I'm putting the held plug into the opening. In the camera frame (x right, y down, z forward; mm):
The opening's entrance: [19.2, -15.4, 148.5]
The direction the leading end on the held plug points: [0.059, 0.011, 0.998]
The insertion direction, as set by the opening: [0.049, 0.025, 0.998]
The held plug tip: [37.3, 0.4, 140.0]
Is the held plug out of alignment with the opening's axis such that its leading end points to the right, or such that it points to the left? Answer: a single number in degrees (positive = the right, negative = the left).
0.6
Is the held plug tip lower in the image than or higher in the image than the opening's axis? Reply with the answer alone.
lower
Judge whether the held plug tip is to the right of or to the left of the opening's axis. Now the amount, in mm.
18.5 mm right
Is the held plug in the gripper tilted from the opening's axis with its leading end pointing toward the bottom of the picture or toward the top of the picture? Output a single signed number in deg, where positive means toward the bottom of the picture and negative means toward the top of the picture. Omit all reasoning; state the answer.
-0.8
